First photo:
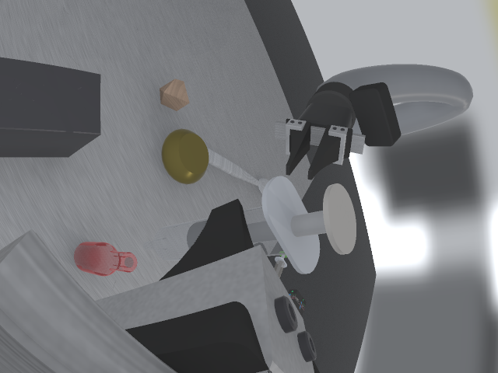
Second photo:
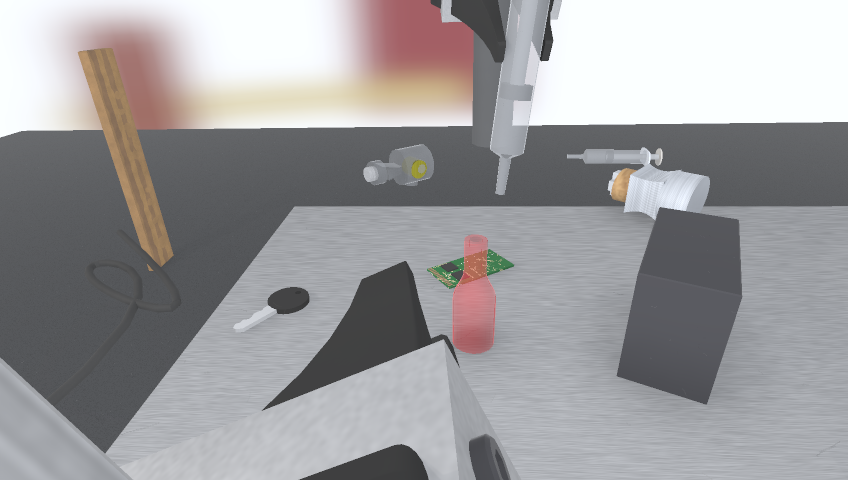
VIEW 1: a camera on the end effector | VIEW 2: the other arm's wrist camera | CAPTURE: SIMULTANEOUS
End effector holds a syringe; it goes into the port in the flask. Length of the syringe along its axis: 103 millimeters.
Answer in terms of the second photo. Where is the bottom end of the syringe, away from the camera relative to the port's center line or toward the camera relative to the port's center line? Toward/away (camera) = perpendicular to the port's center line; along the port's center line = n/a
toward
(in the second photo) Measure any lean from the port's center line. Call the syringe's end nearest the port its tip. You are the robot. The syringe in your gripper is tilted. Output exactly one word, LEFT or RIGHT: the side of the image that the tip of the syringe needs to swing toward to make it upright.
RIGHT
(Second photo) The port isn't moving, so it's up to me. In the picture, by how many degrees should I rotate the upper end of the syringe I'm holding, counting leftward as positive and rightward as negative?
6°
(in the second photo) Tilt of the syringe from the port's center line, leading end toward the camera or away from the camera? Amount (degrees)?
toward, 3°
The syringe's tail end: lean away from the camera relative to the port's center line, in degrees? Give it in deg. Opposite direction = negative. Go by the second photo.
3
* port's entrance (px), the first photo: (129, 262)
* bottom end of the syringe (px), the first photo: (146, 245)
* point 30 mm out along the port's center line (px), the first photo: (158, 265)
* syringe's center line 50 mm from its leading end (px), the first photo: (210, 238)
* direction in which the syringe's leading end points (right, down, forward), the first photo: [-0.75, 0.21, 0.63]
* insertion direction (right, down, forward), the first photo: [-0.82, 0.15, 0.56]
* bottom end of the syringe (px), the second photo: (500, 193)
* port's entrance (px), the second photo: (476, 239)
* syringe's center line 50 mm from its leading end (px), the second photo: (516, 86)
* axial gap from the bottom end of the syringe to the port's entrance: 26 mm
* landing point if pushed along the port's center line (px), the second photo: (497, 241)
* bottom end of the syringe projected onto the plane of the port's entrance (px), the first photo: (122, 245)
